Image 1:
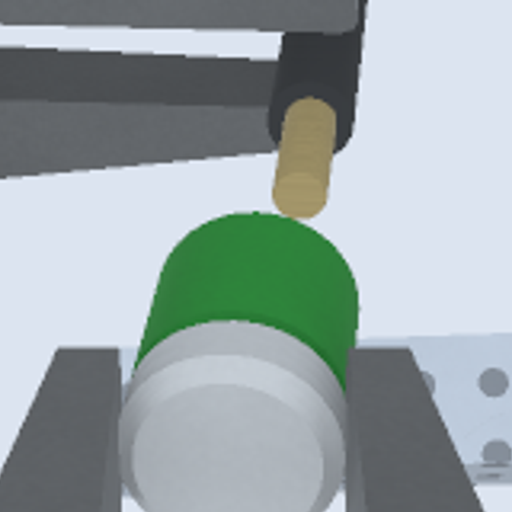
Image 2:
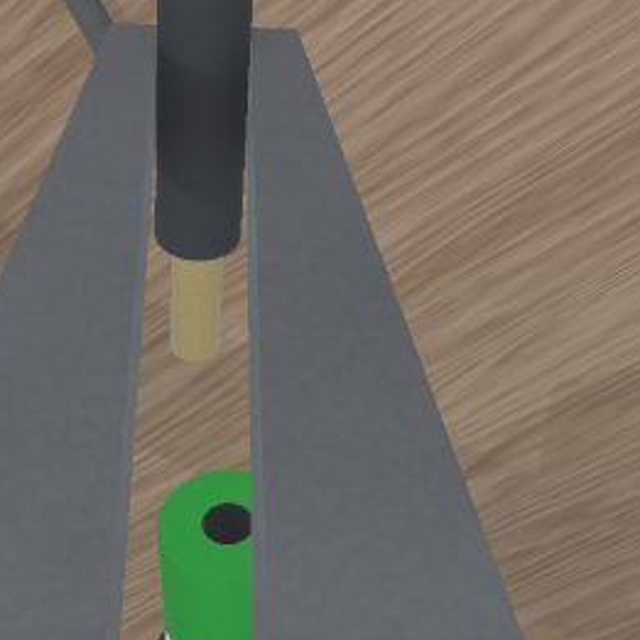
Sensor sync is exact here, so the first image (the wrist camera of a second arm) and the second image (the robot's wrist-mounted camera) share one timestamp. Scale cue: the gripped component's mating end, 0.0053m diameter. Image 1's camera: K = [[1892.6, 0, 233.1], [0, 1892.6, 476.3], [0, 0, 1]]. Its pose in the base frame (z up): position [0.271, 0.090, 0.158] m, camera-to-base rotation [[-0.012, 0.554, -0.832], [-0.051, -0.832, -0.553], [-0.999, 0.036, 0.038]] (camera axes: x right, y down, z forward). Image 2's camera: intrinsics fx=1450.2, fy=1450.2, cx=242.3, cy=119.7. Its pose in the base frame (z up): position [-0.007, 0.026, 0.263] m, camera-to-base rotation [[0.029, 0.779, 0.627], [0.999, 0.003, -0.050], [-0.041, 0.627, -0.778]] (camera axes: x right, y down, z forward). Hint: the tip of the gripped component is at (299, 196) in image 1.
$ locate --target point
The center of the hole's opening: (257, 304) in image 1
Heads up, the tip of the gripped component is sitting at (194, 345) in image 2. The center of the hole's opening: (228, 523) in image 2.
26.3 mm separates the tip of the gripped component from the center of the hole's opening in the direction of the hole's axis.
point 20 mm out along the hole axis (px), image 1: (277, 198)
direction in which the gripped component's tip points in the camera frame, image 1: [-0.10, 0.61, -0.79]
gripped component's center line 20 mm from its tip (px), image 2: (199, 196)
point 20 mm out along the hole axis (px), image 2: (222, 398)
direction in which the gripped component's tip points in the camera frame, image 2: [-0.04, 0.83, 0.55]
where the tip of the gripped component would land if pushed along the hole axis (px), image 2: (204, 512)
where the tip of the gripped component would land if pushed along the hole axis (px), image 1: (277, 334)
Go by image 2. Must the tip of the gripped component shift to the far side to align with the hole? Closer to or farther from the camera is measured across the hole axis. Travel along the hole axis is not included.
no
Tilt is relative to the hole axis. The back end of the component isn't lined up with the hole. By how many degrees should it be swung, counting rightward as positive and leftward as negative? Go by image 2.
-3.7°
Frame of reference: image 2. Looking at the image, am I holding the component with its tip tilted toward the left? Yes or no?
Yes
